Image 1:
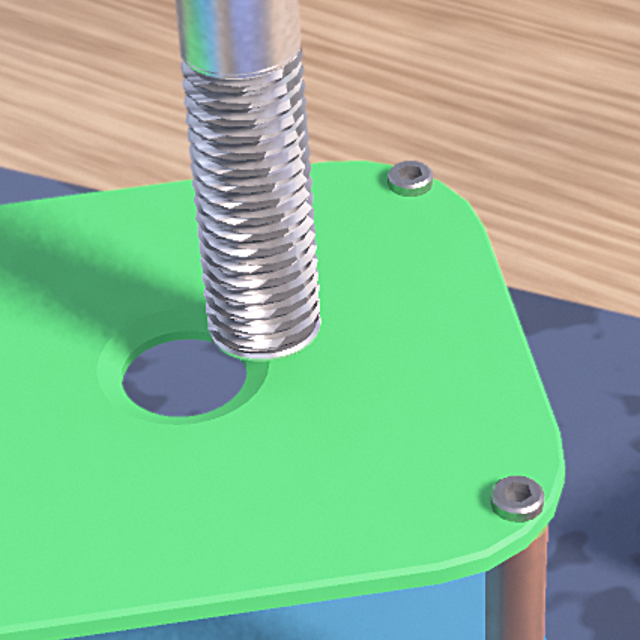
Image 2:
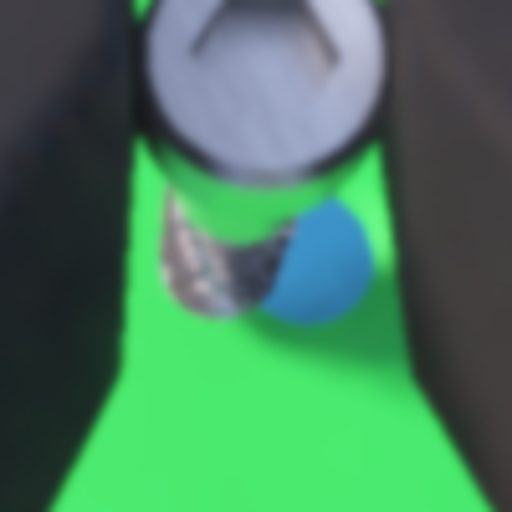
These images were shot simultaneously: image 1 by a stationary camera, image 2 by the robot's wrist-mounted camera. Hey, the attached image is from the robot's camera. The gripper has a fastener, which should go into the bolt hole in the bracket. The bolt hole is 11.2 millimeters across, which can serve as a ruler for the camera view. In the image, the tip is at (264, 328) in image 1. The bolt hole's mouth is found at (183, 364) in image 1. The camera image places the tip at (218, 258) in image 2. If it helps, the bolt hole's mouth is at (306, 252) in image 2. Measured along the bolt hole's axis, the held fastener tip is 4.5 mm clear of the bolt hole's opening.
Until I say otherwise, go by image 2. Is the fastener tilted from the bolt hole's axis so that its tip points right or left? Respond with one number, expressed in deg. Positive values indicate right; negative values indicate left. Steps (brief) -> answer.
Tip at (218, 258)
50 mm back along its center line: (259, 84)
If it were straight, that would be at (224, 36)
The difference has a component of 38.9 px right
At about 16.44 px/mm, that's 38.9 / 16.44 = 2.4 mm
Its back end leans asin(2.4 / 50) = 3° that way, so its tip points left
Answer: -3

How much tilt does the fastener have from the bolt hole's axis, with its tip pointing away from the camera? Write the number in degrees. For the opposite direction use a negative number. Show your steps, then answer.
If it were straight, the fastener would be seen about 15° from end-on
It's seen about 12° from end-on
Its back end leans 15 - 12 = 3° closer to the camera, so its tip points farther from the camera
Answer: 3

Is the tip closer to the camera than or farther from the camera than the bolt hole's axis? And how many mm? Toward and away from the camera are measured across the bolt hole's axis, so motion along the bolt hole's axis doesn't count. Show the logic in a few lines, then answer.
Image 2: tip at (218, 258), bolt hole at (306, 252)
Image 1: tip at (264, 328), bolt hole at (183, 364)
Let g be the gap along the axis, d the offset away from image 2's camera, and s the offset to the right in image 2
s ≈ -7.0 mm
In image 2 it looks -1.6 mm out along the axis: 0.27 g + 0.96 d + 0.06 s = -1.6
In image 1 it looks 2.4 mm out along the axis: 0.74 g - 0.58 d + 0.34 s = 2.4
Solving: g = 4.5 mm, d = -2.5 mm
Answer: 2.5 mm closer
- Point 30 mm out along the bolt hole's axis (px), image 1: (156, 86)
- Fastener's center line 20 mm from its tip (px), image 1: (248, 133)
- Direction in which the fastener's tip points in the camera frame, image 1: [0.08, 0.83, 0.54]
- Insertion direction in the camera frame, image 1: [0.06, 0.79, 0.60]
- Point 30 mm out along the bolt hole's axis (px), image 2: (323, 135)
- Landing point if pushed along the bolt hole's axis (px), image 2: (218, 273)
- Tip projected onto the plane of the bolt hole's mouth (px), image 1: (267, 367)

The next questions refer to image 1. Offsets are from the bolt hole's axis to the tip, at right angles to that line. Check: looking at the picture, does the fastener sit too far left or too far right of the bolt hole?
Too far right

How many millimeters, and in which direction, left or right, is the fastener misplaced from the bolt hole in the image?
7.3 mm, right

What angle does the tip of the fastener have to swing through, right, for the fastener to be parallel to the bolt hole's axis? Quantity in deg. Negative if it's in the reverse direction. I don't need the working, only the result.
-1

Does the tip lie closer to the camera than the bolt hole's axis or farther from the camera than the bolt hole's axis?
Closer
